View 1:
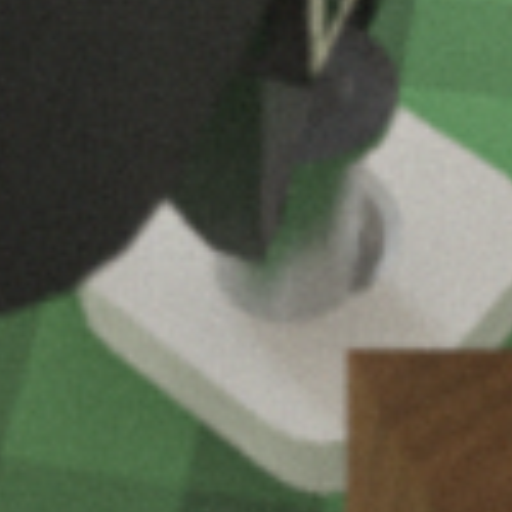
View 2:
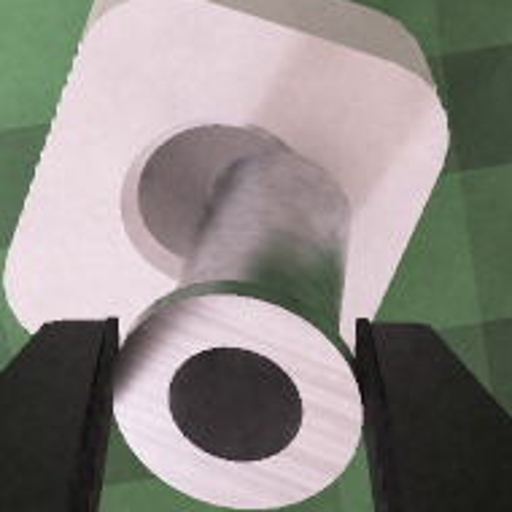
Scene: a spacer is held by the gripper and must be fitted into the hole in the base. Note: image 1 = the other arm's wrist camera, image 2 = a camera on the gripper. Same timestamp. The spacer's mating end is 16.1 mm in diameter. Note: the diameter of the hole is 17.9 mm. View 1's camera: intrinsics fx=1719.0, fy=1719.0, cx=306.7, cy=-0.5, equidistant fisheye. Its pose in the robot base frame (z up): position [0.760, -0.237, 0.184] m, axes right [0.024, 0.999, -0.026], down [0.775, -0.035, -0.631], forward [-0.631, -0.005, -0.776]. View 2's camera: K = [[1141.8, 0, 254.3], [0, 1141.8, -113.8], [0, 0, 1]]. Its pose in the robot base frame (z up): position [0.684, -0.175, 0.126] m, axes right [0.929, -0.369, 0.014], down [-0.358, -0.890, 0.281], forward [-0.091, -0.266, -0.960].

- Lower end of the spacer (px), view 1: [284, 266]
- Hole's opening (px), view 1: [309, 227]
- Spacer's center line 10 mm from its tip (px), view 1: [287, 208]
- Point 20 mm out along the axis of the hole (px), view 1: [304, 129]
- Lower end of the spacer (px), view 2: [278, 216]
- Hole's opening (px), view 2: [216, 204]
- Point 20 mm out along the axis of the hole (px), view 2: [213, 321]
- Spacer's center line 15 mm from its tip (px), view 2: [258, 301]
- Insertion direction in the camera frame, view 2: [-0.01, -0.28, 0.96]
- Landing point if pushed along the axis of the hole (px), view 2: [277, 207]
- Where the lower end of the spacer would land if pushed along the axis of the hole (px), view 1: [285, 274]
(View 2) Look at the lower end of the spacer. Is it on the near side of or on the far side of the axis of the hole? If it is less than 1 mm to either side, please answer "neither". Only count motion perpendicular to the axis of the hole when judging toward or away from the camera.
neither
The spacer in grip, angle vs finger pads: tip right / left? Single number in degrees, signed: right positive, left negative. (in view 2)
9
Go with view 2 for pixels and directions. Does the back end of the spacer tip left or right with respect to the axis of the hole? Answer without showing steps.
Left
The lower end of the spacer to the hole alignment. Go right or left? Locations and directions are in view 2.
Left
